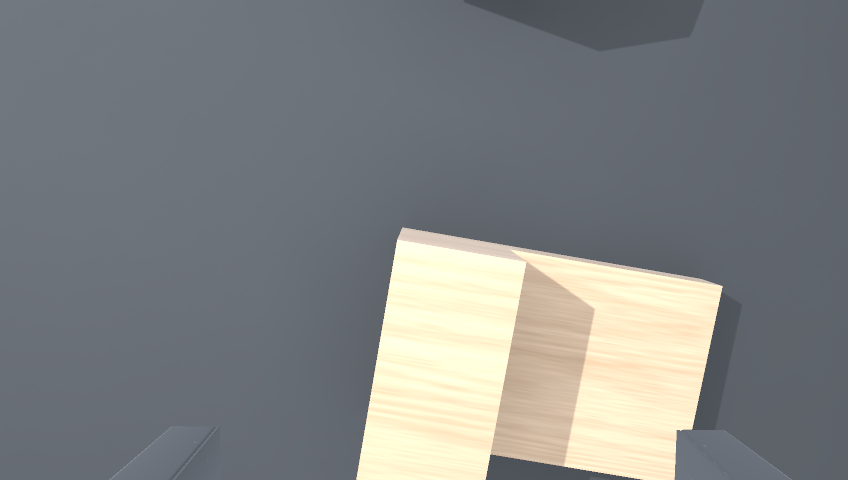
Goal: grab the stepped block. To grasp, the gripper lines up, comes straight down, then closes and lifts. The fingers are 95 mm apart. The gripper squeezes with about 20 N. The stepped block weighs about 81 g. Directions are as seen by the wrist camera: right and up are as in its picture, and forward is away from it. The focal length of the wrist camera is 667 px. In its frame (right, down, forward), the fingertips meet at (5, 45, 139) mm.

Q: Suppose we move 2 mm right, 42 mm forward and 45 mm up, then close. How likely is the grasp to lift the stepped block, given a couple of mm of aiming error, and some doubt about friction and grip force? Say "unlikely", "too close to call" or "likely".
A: too close to call

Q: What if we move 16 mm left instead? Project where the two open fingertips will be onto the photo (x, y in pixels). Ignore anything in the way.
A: (146, 452) and (601, 455)
